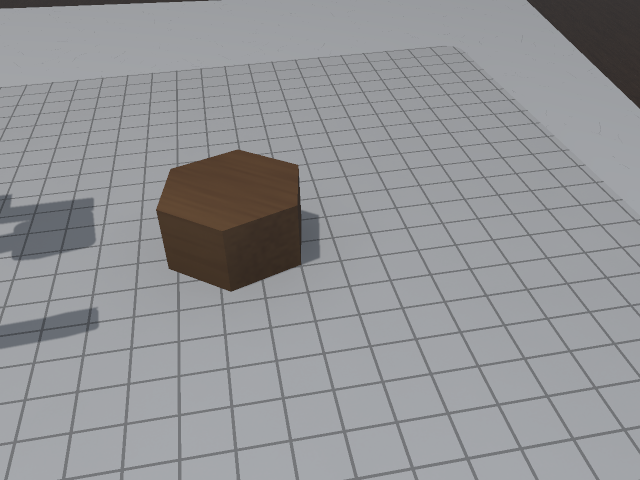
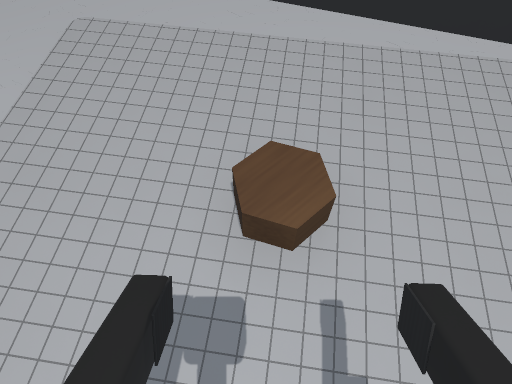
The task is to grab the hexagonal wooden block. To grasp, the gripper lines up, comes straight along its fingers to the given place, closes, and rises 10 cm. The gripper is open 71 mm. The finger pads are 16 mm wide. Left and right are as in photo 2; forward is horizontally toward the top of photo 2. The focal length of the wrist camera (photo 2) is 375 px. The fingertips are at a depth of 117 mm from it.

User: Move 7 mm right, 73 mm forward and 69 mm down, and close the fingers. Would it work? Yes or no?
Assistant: No

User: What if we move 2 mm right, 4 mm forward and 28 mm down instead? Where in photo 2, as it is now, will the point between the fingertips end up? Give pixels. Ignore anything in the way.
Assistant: [286, 312]

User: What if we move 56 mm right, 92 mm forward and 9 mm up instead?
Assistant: [410, 79]

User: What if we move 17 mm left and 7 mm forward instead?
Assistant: [232, 278]

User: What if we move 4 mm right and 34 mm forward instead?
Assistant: [293, 207]

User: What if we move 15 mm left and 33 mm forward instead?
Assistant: [240, 209]

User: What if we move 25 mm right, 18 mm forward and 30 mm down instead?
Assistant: [340, 278]

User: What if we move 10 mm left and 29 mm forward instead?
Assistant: [253, 219]
